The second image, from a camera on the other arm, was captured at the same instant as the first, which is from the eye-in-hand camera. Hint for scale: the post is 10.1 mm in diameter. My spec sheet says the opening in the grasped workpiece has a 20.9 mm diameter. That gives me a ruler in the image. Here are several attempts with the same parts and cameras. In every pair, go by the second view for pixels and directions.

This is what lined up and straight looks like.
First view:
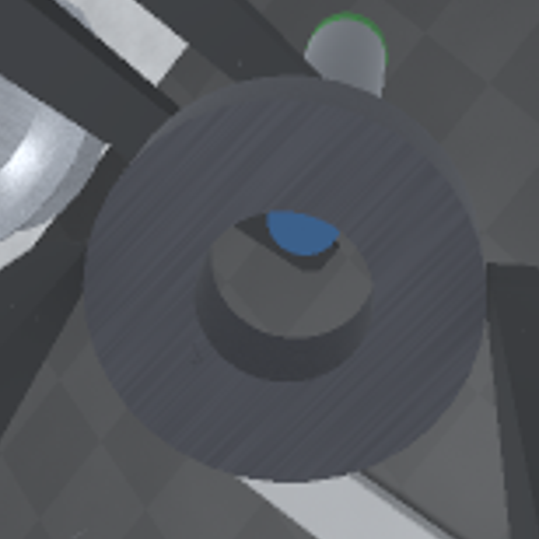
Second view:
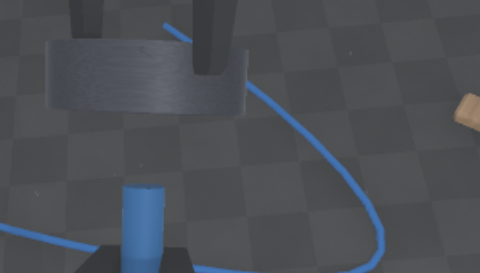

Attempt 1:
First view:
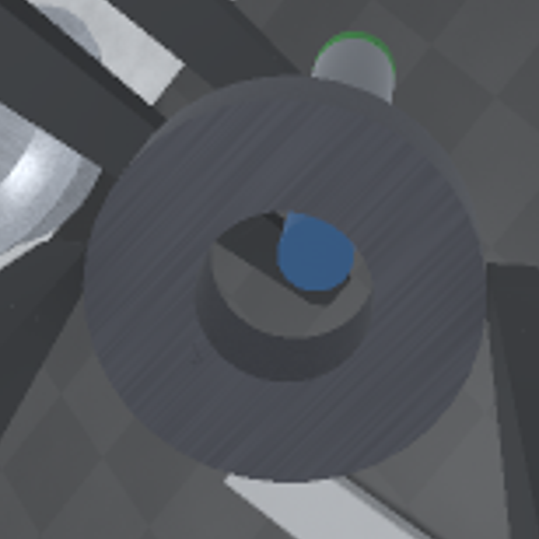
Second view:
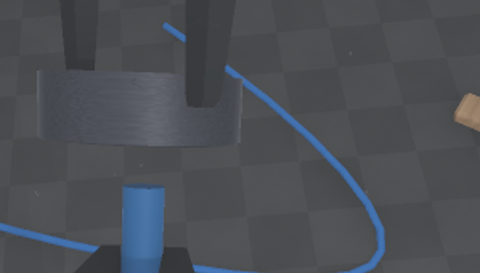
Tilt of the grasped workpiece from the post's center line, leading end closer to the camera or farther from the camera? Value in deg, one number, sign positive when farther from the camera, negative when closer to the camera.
0
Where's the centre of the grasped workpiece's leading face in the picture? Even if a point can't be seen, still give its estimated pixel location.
[139, 139]
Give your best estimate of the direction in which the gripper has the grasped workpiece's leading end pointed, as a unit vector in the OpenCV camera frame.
[-0.04, 0.98, 0.18]

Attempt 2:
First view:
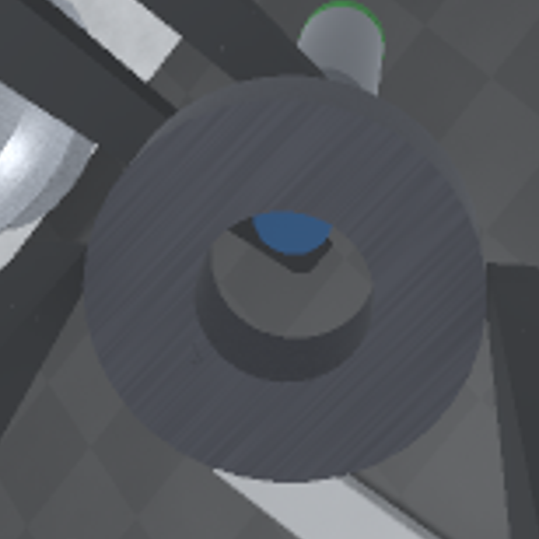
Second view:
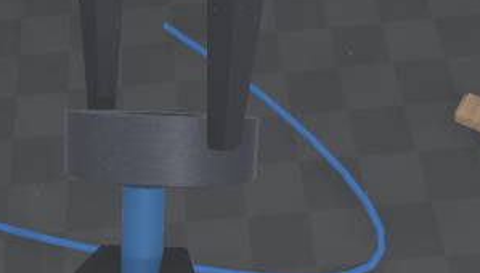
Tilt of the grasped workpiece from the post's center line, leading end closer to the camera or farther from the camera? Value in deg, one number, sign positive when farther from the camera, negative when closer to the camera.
0
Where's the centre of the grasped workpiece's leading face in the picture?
[160, 174]
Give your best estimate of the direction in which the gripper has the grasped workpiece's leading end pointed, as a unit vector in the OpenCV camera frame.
[-0.04, 0.98, 0.19]
